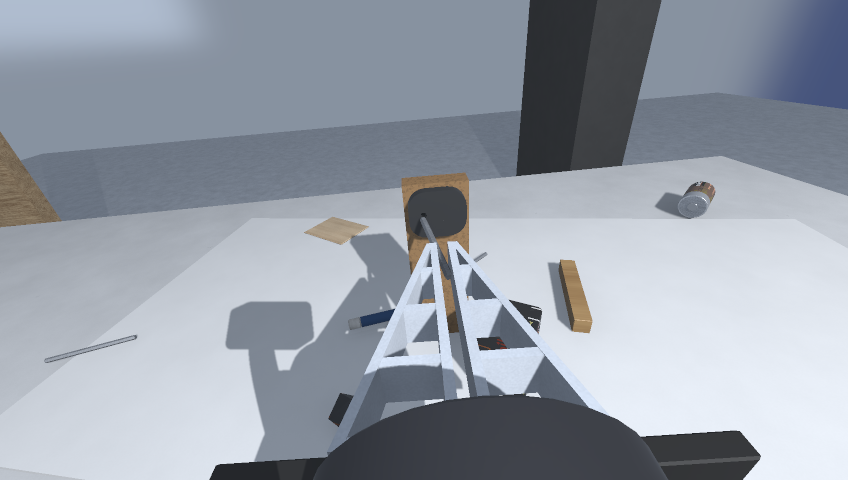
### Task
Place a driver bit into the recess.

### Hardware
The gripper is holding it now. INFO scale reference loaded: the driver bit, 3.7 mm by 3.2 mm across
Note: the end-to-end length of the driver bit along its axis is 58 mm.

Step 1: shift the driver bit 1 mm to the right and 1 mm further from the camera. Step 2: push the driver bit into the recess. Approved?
No. That move goes the wrong way. Tilt the driver bit's back end 7.5 degrees to the left, pivoting on its leading end. Move the driver bit 1 mm to the right and 1 mm nearer to the camera. Then slide it straight in.
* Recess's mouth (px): [423, 215]
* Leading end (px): [423, 219]
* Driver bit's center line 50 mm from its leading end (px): [444, 266]
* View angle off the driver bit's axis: 27.1 degrees
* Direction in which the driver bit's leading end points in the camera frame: [-0.18, -0.48, 0.86]
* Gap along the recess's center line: 2 mm
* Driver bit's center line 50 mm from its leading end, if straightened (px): [430, 270]
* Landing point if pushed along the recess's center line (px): [422, 217]
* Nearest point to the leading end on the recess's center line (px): [423, 217]
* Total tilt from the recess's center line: 7.5 degrees
